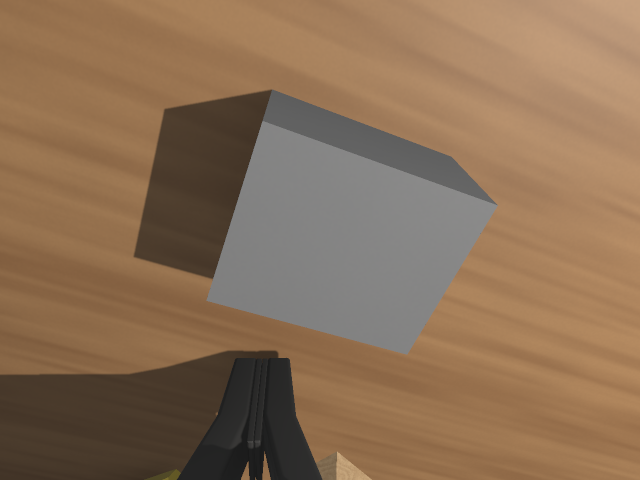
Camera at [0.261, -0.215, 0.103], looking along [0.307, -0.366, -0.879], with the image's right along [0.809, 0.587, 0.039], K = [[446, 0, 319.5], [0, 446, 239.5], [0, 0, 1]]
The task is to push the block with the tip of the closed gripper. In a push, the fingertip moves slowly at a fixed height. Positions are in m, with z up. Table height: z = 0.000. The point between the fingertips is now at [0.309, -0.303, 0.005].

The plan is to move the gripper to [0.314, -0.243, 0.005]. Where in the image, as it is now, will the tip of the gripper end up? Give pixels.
[410, 239]

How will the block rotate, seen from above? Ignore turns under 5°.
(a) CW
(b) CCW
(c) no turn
b
